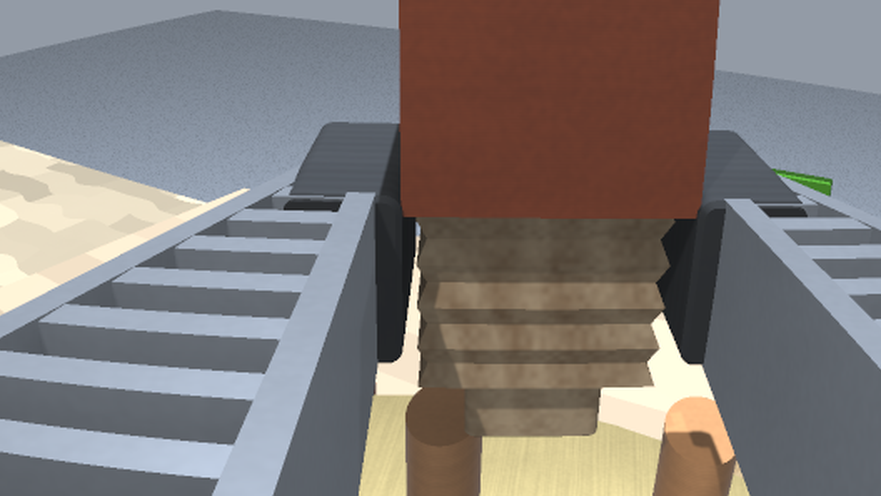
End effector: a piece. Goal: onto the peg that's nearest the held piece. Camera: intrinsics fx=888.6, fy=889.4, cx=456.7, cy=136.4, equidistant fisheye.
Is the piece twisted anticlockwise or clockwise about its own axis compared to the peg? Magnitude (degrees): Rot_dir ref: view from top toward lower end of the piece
8° anticlockwise

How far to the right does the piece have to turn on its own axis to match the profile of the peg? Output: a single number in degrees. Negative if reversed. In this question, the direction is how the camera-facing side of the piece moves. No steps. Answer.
-8

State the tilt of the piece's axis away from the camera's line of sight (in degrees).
56

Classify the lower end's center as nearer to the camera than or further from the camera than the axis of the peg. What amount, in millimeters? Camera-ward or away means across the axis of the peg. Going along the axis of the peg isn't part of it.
1.5 mm nearer

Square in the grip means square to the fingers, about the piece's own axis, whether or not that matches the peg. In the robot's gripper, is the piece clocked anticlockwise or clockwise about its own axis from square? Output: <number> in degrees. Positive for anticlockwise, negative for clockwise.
0

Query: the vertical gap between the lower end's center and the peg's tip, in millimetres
4.7

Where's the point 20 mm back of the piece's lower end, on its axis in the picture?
(534, 223)

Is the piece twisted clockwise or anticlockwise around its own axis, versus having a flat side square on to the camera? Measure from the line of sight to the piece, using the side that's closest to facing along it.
anticlockwise

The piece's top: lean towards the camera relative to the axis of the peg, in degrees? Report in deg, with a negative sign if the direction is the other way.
1

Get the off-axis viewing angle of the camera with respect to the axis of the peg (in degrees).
55

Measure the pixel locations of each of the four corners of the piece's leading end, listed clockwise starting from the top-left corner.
(465, 343), (578, 343), (597, 437), (464, 438)

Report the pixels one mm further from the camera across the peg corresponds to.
4.9

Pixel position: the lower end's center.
(526, 387)

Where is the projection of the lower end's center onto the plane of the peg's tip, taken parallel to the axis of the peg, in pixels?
(524, 421)

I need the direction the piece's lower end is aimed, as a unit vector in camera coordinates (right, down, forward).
[-0.01, 0.95, 0.31]

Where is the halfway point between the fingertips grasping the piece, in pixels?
(531, 196)

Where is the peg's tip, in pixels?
(444, 410)

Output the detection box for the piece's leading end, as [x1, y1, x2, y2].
[464, 343, 597, 438]
